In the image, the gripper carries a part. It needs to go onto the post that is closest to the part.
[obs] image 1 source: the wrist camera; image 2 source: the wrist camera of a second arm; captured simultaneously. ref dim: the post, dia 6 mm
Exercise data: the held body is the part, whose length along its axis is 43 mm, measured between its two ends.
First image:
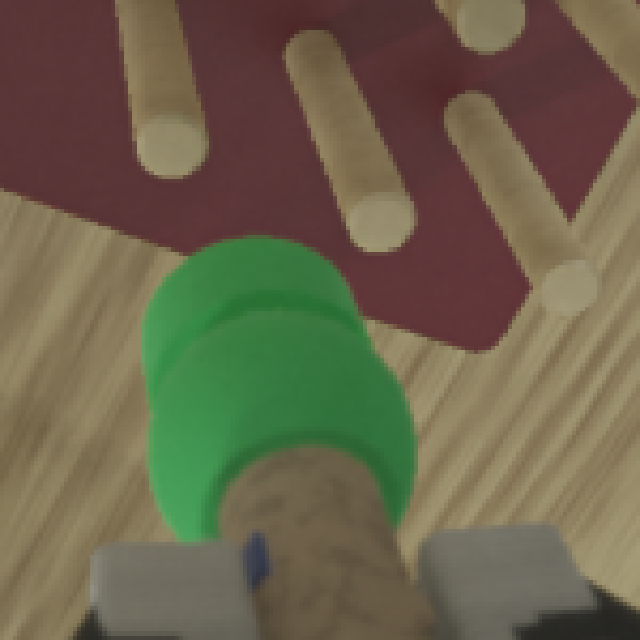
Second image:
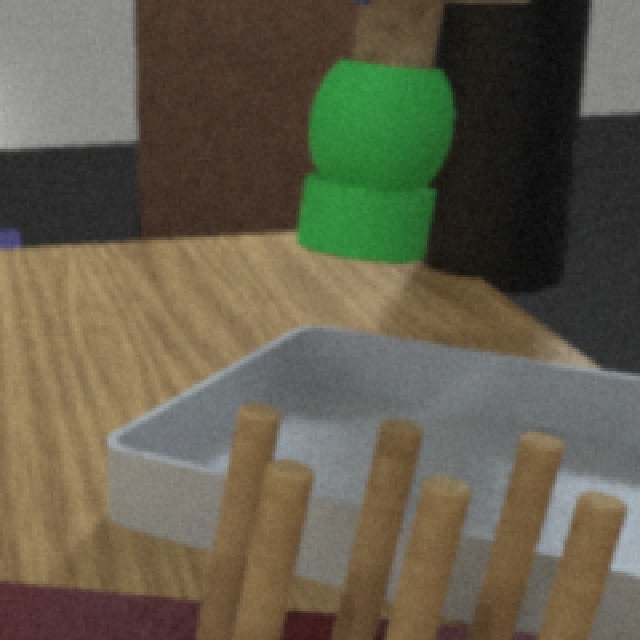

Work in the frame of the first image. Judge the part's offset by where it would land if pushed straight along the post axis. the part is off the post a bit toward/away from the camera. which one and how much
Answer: away, 1.2 mm
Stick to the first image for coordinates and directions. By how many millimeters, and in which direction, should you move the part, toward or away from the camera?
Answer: 1.2 mm toward the camera
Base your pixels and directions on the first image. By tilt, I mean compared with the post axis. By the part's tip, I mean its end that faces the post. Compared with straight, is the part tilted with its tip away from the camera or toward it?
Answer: It's tilted with its tip away from the camera.
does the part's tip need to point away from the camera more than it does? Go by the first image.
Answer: no
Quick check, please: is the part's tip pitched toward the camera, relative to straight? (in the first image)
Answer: No
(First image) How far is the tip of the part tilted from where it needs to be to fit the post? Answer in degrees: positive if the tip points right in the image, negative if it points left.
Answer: -2°
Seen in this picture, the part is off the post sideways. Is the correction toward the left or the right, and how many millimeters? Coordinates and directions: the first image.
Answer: Toward the left, 2.8 mm
